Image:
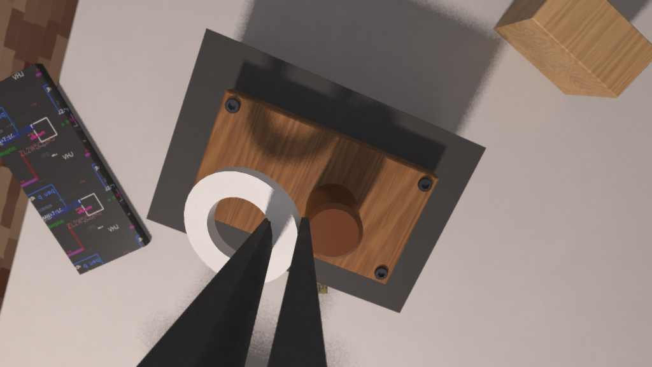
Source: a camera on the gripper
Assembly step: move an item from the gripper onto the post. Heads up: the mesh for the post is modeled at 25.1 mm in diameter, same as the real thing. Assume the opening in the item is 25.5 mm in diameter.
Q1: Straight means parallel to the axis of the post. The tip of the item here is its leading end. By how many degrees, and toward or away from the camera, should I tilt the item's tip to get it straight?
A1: 8 degrees, away from the camera.
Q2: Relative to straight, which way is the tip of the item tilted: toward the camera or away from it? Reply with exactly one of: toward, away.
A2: toward
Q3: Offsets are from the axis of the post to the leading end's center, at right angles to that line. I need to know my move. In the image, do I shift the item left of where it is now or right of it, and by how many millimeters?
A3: Right of it, 33.8 mm
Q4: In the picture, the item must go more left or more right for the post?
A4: More right
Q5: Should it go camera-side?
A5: No.
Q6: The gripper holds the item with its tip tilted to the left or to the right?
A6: The tip is tilted to the right.
